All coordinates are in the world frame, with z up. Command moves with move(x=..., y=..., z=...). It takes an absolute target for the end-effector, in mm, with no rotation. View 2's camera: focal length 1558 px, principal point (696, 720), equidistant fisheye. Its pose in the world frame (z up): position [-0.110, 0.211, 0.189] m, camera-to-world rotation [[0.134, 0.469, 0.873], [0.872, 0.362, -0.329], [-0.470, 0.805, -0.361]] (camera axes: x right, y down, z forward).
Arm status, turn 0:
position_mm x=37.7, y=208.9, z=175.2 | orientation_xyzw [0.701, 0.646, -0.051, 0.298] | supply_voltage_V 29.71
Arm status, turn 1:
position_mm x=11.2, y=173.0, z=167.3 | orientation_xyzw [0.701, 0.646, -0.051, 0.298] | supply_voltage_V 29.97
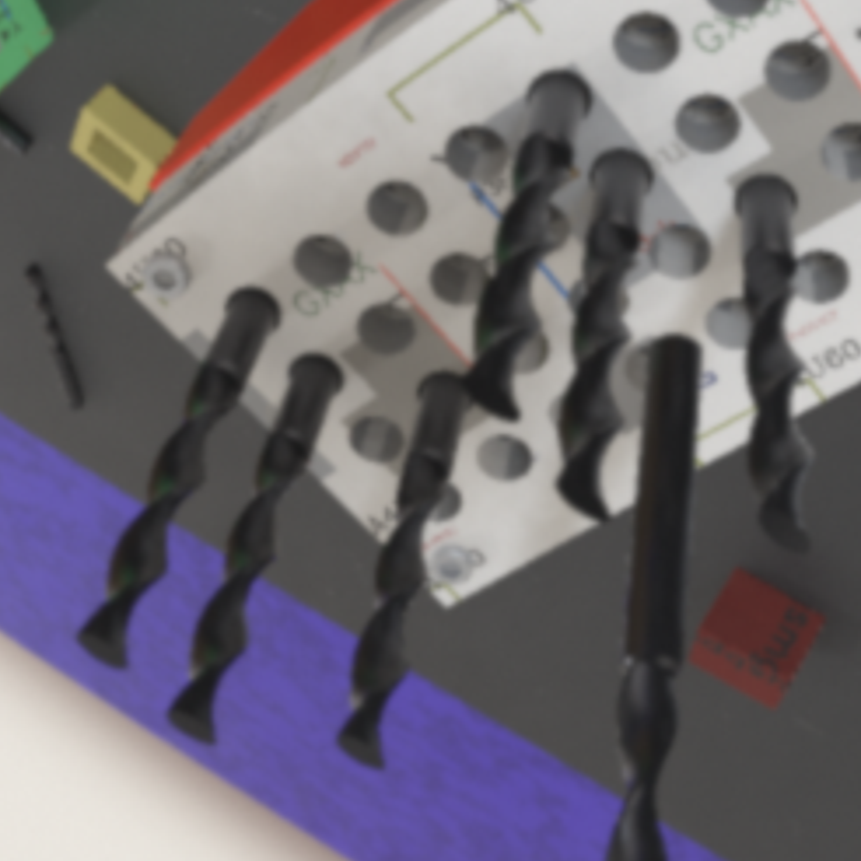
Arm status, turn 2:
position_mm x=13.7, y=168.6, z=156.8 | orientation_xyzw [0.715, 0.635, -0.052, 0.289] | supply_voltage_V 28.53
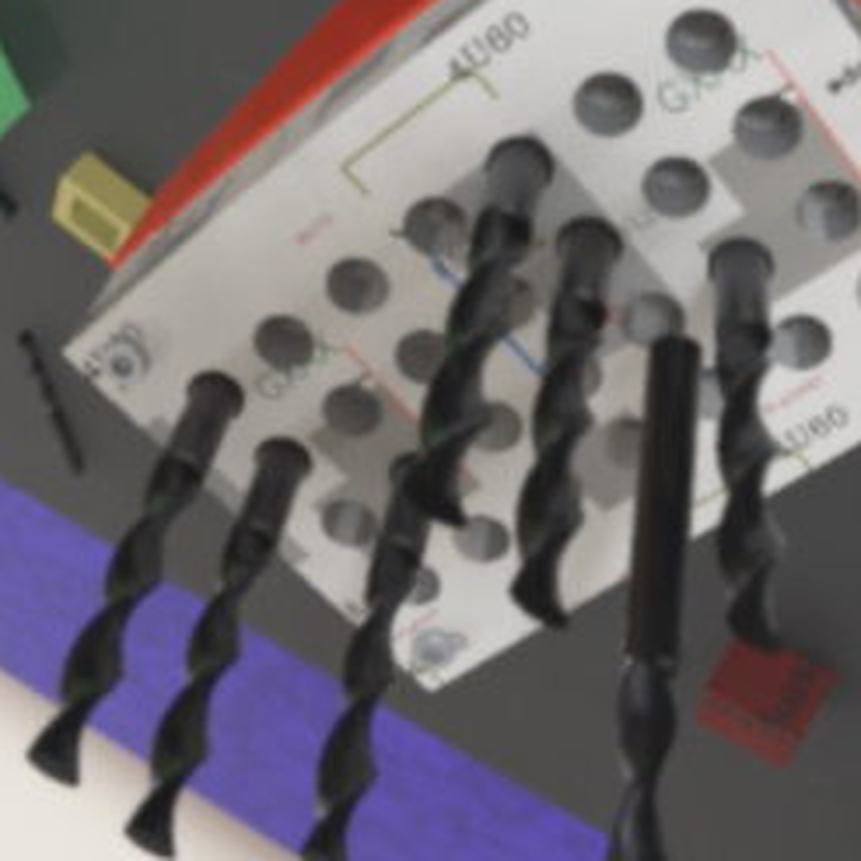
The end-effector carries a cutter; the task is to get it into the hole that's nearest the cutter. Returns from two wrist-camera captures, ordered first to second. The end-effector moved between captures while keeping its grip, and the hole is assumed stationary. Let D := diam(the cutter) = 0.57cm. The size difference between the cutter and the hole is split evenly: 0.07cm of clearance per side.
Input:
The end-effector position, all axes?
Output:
x=13.7, y=168.6, z=156.8
